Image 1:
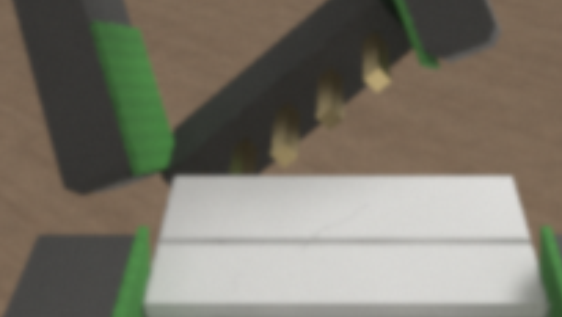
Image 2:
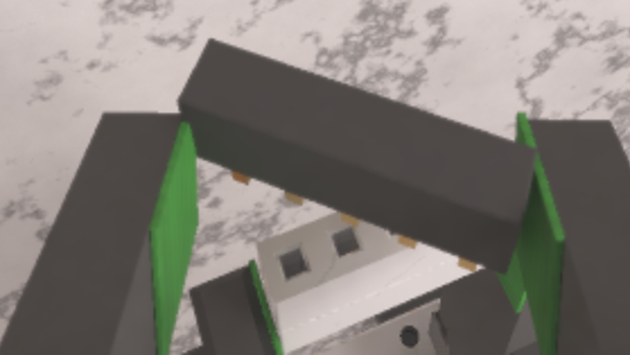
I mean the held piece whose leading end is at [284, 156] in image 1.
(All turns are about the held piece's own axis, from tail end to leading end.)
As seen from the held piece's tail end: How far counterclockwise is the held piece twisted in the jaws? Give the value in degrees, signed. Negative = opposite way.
-19
